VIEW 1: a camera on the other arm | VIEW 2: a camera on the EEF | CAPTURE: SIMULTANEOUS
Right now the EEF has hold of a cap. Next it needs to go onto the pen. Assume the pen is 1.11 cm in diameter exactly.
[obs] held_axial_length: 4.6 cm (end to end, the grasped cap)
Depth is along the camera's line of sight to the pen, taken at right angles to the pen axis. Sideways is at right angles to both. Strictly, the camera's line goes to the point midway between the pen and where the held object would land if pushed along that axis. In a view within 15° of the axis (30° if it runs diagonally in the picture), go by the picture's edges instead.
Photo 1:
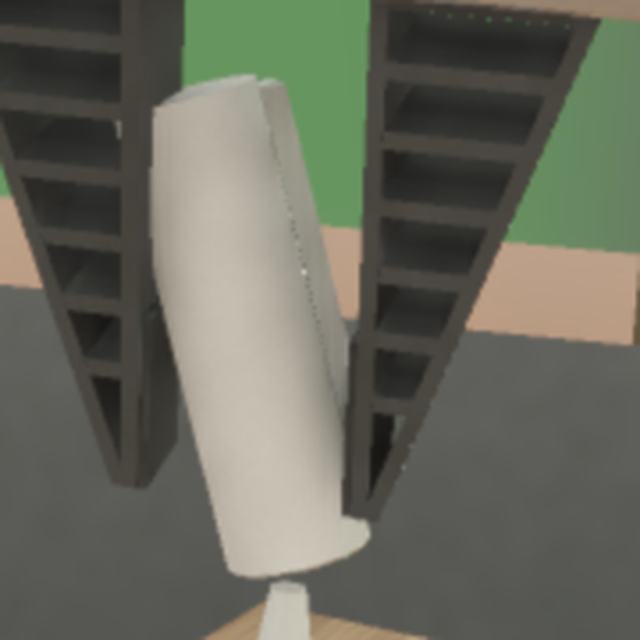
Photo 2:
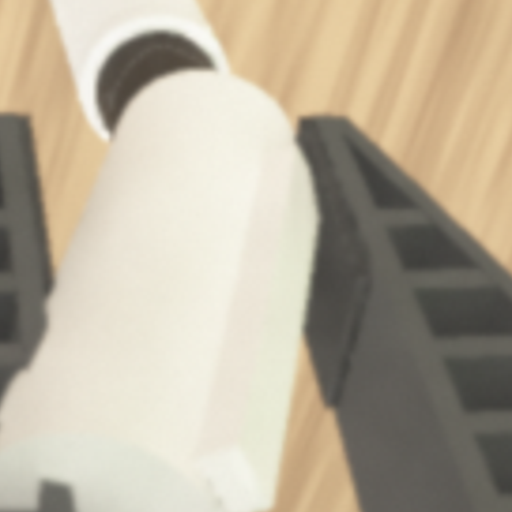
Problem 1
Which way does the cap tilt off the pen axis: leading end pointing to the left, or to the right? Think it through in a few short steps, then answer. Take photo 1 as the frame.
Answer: Leading end at (299, 553)
30 mm back along its center line: (224, 253)
If it were straight, that would be at (323, 248)
The difference has a component of 98.4 px to the left
At about 10.64 px/mm, that's 98.4 / 10.64 = 9.2 mm
Its rear end leans asin(9.2 / 30) = 18° that way, so its leading end points to the right
=> Right
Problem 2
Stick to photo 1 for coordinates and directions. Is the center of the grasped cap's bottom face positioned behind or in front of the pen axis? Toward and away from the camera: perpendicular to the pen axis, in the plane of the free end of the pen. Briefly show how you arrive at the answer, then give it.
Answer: Photo 1: leading end at (299, 553), pen at (288, 587)
Photo 2: leading end at (206, 153), pen at (195, 186)
Let g be the gap along the axis, d the offset away from photo 1's camera, and s the offset to the right in photo 1
s ≈ 0.8 mm
In photo 1 it looks 3.3 mm out along the axis: 0.95 g + 0.31 d = 3.3
In photo 2 it looks -2.0 mm out along the axis: 0.5 g - 0.84 d + 0.2 s = -2.0
Solving: g = 2.2 mm, d = 3.9 mm
=> Behind
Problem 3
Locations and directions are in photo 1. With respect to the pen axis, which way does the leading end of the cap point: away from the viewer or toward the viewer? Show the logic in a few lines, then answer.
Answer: If it were straight, the cap would be seen about 73° from end-on
It's seen about 76° from end-on
Its rear end leans 76 - 73 = 3° away from the viewer, so its leading end points toward the viewer
=> Toward
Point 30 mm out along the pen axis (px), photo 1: (312, 279)
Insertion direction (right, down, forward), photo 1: [-0.05, 0.98, 0.19]
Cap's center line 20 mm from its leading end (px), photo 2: (166, 289)
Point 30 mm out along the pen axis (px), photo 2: (282, 411)
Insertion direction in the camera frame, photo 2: [0.00, -0.47, 0.88]
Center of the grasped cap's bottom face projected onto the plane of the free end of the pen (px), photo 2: (200, 141)
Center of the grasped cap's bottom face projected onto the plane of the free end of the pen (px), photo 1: (297, 575)
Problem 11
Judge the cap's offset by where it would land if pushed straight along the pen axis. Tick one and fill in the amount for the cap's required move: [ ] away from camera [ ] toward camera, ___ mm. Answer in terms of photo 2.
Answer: Away from camera, 3.5 mm
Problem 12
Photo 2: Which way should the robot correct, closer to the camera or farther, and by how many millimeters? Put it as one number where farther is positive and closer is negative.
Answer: +3.5 mm
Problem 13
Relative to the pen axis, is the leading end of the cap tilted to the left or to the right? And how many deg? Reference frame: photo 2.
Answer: 17° right
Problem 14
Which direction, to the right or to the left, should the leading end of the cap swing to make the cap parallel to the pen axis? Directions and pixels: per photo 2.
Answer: Left
